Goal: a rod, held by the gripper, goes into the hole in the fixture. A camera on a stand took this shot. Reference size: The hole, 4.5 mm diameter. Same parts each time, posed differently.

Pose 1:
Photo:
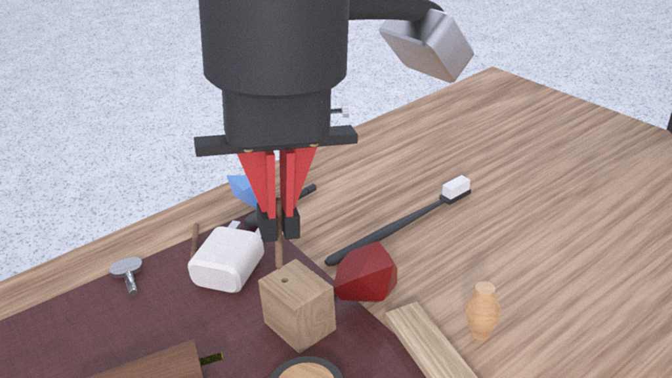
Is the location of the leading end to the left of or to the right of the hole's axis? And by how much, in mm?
Left, 2.4 mm
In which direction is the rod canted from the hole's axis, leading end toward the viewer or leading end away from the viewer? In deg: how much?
Toward, 4.9°
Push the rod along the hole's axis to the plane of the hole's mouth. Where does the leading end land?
(280, 280)
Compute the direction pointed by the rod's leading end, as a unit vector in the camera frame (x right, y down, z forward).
[-0.03, 0.88, 0.47]

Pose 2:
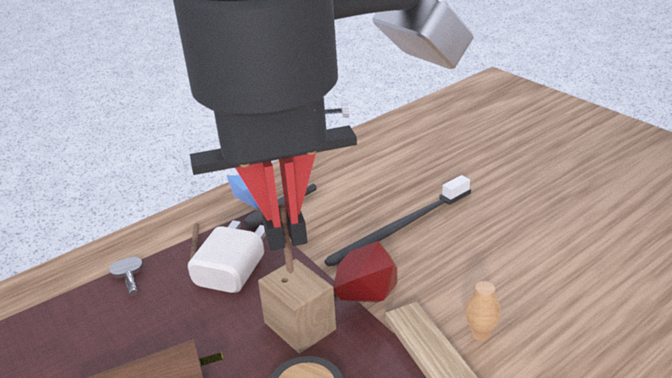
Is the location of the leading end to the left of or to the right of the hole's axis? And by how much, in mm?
Right, 4.0 mm
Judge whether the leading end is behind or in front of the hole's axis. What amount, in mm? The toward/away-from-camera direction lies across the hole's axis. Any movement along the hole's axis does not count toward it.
In front, 3.5 mm
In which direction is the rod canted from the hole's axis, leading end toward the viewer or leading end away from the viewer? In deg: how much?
Toward, 1.3°
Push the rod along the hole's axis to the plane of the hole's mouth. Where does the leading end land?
(291, 283)
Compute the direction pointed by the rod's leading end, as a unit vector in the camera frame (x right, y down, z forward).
[0.07, 0.84, 0.54]

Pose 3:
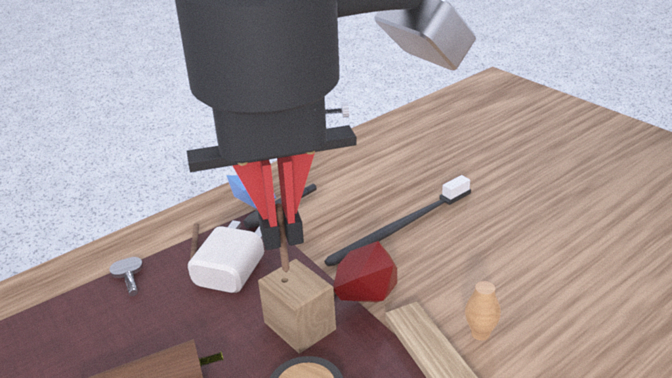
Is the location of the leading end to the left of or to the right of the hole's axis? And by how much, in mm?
Right, 1.5 mm
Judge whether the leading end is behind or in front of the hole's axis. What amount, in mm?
In front, 5.9 mm
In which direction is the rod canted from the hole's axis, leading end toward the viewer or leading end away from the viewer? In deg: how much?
0.0°
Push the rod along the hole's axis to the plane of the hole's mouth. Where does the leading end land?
(288, 286)
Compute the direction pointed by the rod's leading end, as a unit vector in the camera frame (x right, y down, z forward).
[0.05, 0.83, 0.56]

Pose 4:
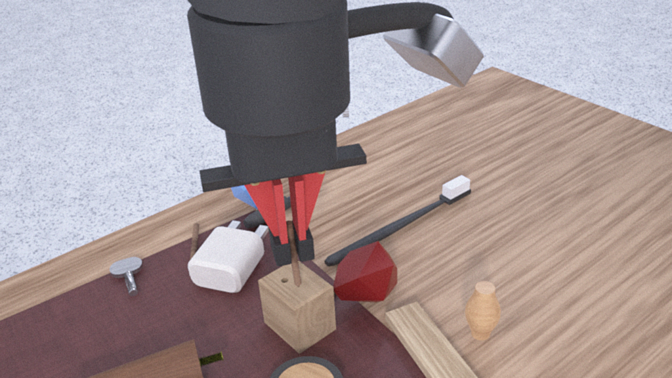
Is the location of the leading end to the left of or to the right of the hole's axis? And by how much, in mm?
Right, 7.7 mm
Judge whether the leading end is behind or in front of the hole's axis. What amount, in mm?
In front, 7.2 mm
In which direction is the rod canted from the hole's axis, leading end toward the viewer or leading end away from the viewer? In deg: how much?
Away, 0.4°
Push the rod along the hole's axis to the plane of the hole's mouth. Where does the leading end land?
(298, 286)
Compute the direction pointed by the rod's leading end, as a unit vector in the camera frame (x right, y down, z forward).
[0.08, 0.82, 0.56]

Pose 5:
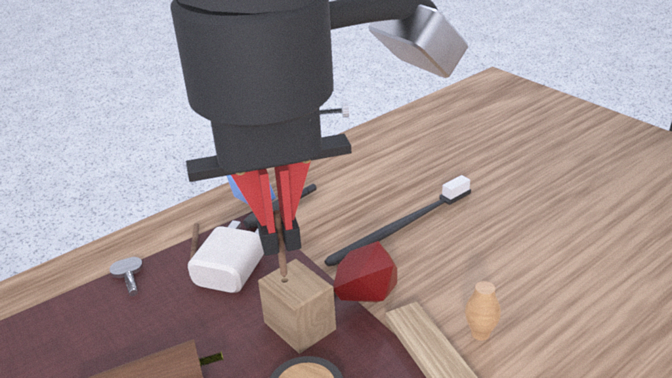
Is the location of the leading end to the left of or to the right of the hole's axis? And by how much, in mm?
Right, 0.1 mm
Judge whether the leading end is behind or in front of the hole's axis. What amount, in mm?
0.0 mm
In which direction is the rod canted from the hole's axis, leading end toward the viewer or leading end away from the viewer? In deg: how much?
0.0°
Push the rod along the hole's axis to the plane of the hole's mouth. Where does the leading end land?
(284, 280)
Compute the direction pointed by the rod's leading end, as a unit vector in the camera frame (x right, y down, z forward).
[0.05, 0.83, 0.56]

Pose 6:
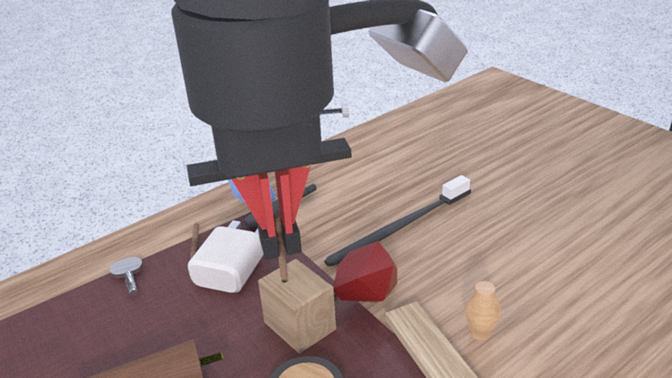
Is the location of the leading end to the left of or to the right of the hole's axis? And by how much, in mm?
0.0 mm
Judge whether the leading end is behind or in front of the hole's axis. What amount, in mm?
0.0 mm
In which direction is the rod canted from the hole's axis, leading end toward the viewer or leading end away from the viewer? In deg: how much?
0.0°
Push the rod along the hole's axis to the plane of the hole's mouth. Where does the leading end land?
(284, 280)
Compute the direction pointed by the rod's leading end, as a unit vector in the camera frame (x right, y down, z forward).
[0.05, 0.83, 0.56]
